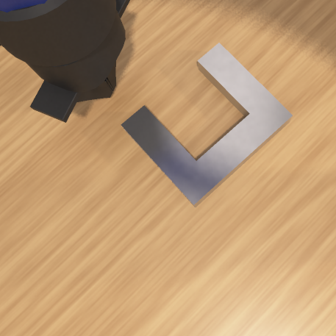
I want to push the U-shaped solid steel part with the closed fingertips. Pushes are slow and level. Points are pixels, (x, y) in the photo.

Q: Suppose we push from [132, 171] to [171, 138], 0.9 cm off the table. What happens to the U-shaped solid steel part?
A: It slides, and turns clockwise by about 10° (seen from above).
